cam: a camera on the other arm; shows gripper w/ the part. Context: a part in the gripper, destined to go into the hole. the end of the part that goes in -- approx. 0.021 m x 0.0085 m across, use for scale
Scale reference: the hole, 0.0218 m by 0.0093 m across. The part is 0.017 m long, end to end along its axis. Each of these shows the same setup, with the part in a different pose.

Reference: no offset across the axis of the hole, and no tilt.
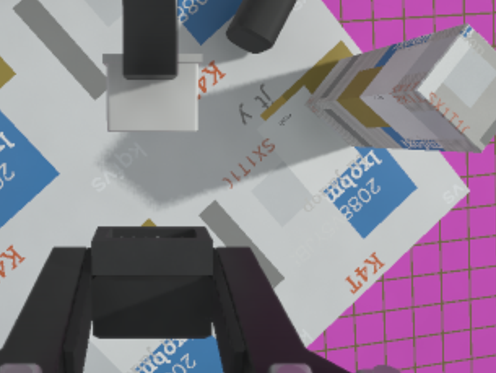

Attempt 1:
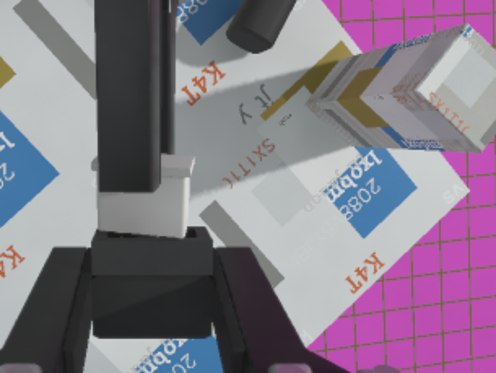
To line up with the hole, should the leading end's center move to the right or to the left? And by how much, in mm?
Right, 2.1 mm
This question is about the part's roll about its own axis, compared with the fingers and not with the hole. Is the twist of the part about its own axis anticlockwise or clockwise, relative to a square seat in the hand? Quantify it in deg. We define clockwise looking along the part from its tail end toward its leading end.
0°
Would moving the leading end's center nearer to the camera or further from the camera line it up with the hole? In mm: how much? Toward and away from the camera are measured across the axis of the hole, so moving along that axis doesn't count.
Further, 0.4 mm
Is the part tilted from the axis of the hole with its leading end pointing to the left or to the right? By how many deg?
0°

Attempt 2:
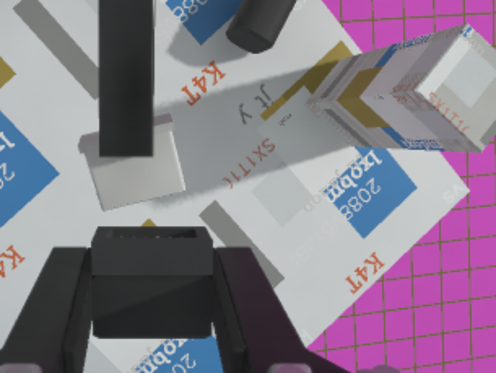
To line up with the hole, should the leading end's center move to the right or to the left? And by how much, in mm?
Right, 2.1 mm
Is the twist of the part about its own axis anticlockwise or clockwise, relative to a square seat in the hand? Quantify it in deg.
Clockwise, 2°
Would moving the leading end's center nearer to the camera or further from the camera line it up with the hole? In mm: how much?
Nearer, 2.9 mm
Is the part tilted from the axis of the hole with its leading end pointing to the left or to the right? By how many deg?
Right, 14°

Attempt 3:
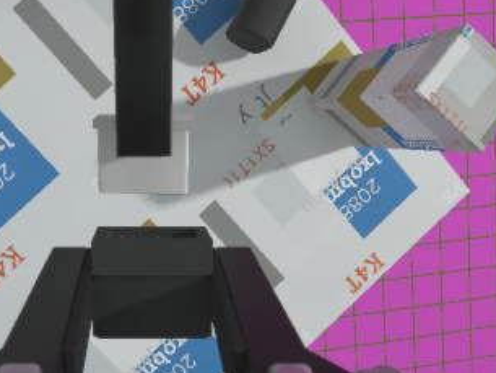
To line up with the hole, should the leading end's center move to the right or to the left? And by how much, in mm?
Right, 1.9 mm
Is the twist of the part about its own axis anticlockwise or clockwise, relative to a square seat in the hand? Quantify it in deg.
Clockwise, 7°
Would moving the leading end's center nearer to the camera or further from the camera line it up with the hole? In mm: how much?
Nearer, 0.1 mm
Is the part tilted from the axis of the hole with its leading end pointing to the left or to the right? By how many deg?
0°

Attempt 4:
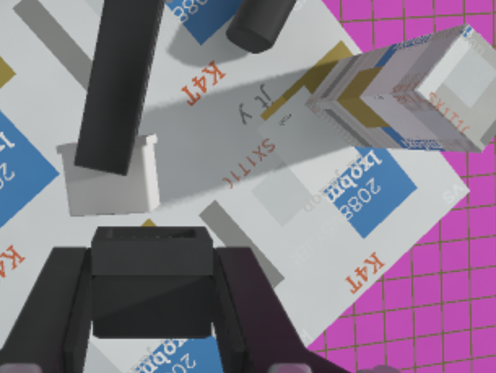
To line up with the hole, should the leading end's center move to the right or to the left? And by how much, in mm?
Right, 9.0 mm
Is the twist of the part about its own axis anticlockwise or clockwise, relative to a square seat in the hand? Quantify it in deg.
Clockwise, 16°
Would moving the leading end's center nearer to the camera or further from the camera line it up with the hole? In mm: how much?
Nearer, 0.8 mm
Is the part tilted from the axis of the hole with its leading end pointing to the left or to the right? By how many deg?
Right, 7°

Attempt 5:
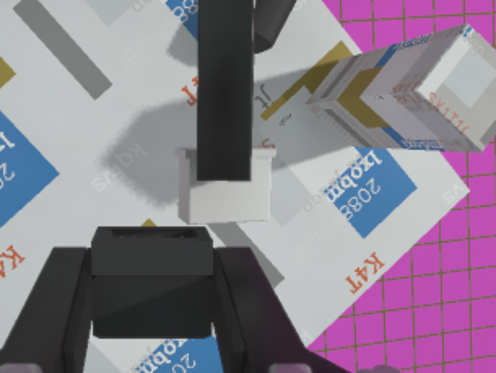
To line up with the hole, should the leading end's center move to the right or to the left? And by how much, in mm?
Left, 17.4 mm
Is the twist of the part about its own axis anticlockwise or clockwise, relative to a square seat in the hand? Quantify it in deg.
Anticlockwise, 20°
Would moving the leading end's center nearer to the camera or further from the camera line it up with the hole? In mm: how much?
Nearer, 2.6 mm
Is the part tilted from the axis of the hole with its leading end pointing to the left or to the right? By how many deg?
0°

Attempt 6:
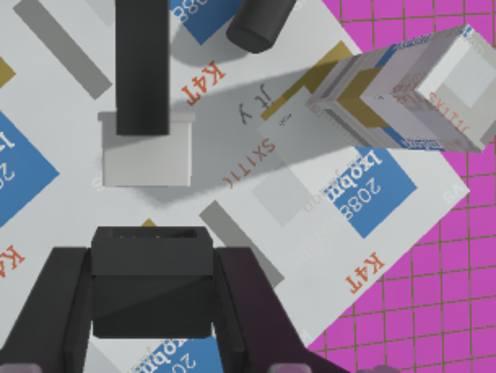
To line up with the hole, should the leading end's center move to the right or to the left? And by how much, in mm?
Right, 1.3 mm
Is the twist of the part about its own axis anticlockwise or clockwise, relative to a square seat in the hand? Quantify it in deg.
0°
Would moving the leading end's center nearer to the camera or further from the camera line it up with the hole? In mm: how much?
Nearer, 1.9 mm
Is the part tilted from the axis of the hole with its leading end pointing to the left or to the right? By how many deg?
0°

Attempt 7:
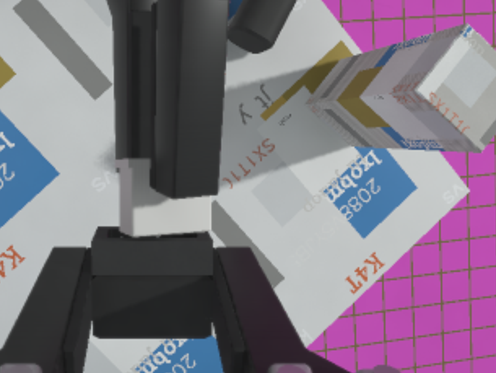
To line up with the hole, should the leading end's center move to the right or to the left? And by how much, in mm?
Left, 3.3 mm
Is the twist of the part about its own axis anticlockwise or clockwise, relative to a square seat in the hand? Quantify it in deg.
0°
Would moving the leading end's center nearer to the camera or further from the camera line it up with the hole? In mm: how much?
Further, 1.7 mm
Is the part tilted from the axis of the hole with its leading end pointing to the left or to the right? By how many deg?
0°
